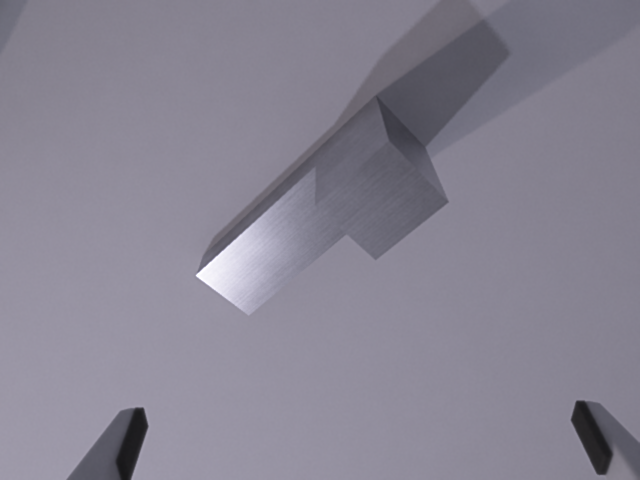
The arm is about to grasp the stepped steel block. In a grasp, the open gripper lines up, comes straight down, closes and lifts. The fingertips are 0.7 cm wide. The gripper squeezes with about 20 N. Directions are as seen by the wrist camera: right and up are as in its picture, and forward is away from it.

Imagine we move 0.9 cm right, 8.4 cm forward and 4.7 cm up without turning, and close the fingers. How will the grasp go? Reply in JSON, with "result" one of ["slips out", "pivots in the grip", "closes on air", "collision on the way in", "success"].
{"result": "slips out"}

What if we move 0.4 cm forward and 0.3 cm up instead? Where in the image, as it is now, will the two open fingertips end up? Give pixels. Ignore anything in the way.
(150, 398) and (563, 391)

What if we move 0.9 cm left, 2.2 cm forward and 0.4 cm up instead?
(138, 377) and (505, 371)

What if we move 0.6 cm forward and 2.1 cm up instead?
(153, 326) and (562, 319)
